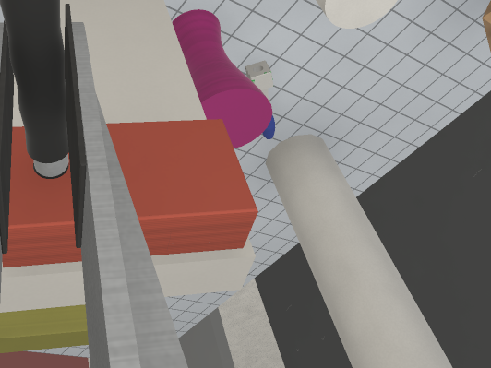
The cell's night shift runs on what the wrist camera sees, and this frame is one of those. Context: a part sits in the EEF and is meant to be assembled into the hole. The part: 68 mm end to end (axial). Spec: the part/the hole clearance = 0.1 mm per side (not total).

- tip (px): (51, 162)
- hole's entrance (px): (51, 164)
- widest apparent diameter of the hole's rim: 36 px
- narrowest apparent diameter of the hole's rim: 27 px
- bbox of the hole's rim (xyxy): [33, 151, 68, 179]
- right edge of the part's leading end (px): (68, 161)
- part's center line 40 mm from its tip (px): (34, 30)
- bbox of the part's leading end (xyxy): [34, 148, 68, 177]
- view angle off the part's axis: 34 deg
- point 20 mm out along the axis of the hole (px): (51, 100)
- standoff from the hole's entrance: 0.6 mm
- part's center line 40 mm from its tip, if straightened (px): (51, 15)
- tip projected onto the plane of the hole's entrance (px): (51, 164)
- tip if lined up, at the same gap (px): (51, 163)
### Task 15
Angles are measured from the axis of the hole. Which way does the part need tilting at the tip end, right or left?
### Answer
Left
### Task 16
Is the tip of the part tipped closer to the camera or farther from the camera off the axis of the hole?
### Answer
farther
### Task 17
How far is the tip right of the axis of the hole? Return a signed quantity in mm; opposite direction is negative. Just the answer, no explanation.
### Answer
0.1
